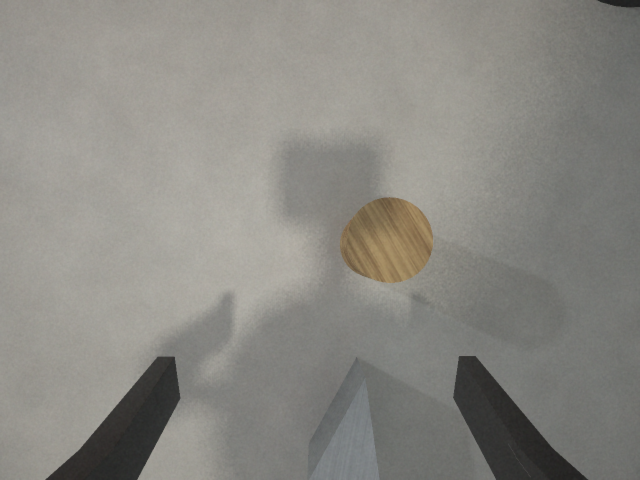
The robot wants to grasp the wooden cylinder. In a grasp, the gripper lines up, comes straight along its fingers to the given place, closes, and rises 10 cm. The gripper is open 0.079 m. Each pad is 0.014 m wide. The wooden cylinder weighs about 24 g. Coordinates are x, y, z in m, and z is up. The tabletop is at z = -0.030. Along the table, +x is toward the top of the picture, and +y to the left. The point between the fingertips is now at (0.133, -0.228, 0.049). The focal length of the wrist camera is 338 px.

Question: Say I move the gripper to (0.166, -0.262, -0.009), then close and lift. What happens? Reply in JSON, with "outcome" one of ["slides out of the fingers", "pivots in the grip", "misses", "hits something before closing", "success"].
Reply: {"outcome": "success"}

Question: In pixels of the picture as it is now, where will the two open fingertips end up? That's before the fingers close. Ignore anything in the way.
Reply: (306, 261) and (477, 262)

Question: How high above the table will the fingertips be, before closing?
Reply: 0.021 m

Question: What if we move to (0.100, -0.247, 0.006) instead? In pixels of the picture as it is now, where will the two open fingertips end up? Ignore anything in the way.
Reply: (265, 427) and (461, 426)

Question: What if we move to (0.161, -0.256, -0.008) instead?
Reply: (291, 271) and (464, 272)

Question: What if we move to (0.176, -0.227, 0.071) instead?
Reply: (137, 220) and (489, 220)

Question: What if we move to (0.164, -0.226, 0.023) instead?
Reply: (202, 267) and (418, 267)
